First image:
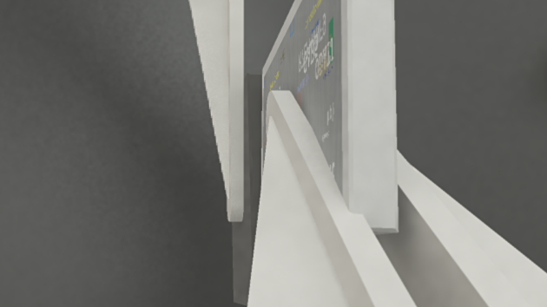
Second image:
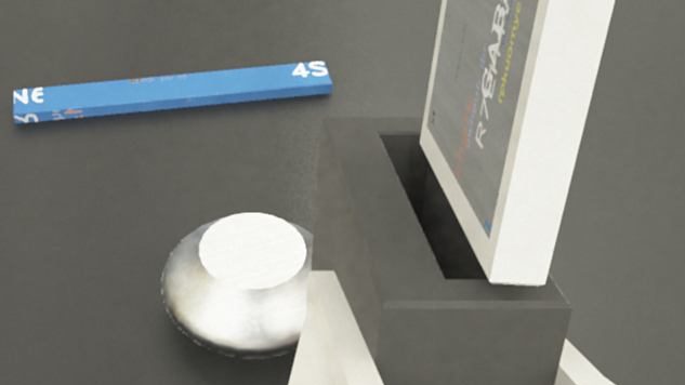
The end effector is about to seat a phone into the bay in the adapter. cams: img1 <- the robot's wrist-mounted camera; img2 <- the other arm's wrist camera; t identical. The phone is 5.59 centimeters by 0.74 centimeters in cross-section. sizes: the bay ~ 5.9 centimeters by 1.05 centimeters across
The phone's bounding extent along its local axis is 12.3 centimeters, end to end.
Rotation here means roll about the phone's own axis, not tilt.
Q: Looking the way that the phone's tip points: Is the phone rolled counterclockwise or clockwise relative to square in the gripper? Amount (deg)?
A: clockwise, 2 degrees

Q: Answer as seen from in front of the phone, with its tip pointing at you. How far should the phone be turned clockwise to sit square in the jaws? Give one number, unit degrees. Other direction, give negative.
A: 2

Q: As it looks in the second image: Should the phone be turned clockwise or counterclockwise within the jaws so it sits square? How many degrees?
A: counterclockwise, 2 degrees

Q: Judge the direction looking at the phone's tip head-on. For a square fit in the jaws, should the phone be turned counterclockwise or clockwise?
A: clockwise
